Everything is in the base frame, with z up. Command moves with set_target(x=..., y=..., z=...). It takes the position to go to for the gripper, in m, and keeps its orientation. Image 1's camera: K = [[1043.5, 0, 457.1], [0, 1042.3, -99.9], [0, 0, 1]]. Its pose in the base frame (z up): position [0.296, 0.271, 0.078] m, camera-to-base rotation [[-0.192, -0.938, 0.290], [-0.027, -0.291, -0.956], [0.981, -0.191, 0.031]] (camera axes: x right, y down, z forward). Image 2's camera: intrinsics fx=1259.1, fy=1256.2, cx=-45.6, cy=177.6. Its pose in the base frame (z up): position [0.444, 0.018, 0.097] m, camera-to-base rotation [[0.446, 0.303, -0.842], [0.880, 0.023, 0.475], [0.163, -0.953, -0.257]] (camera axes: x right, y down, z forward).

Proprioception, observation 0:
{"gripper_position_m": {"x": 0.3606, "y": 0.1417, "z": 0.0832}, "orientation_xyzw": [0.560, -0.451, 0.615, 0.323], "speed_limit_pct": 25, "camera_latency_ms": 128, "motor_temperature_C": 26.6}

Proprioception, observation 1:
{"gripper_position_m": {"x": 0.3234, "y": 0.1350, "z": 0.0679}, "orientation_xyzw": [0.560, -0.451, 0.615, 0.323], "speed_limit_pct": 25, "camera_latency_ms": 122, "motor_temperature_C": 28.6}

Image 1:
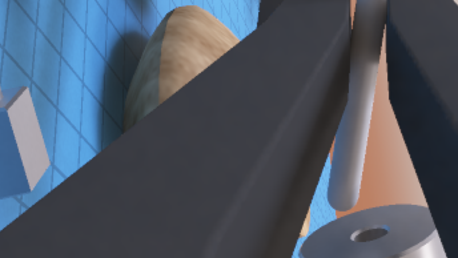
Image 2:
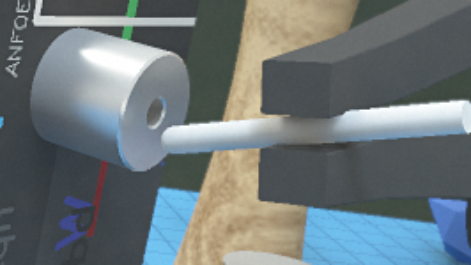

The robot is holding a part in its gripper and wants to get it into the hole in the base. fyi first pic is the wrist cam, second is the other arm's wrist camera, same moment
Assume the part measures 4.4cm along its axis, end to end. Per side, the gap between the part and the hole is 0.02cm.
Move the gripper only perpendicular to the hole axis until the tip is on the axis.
set_target(x=0.3228, y=0.1365, z=0.0712)
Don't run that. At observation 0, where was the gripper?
{"x": 0.3606, "y": 0.1417, "z": 0.0832}
